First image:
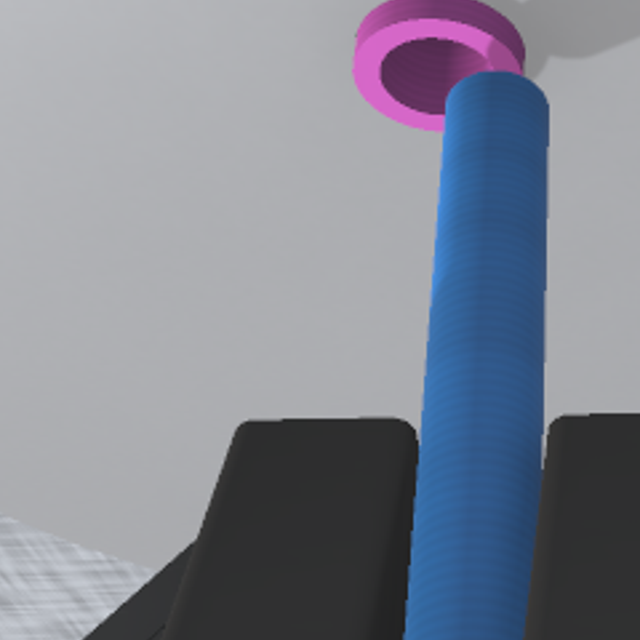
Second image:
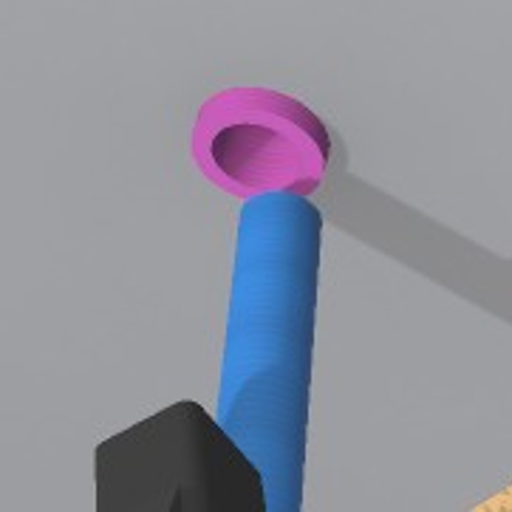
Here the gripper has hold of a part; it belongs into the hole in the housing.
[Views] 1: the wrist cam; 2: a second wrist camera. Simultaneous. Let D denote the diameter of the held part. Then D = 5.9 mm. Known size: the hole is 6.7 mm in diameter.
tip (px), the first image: (497, 105)
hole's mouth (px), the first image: (438, 77)
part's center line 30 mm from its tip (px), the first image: (476, 543)
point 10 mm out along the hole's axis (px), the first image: (423, 214)
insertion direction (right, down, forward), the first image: [-0.01, -0.80, 0.60]
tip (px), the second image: (281, 216)
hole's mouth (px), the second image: (256, 156)
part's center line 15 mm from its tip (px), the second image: (264, 388)
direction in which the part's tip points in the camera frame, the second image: [0.15, -0.59, 0.79]
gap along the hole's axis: 2.6 mm
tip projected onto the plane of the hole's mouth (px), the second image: (288, 189)
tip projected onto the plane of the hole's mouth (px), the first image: (500, 71)
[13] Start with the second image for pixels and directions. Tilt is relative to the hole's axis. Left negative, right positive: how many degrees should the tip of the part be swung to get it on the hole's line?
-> 7°
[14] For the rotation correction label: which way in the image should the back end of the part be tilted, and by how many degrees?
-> Left, 7°
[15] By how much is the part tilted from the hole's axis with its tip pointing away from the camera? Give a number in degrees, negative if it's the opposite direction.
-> 3
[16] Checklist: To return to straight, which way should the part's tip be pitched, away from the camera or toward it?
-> The tip should be pitched 3° toward the camera.
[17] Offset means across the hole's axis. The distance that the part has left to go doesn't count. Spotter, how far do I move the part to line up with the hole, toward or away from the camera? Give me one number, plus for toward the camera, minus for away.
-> +2.4 mm
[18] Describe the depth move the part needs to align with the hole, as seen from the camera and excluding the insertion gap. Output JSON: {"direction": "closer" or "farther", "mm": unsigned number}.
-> {"direction": "closer", "mm": 2.4}
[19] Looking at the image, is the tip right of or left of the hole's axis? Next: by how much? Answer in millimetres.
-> right, 2.8 mm
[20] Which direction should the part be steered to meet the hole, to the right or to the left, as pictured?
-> It should be steered to the left.
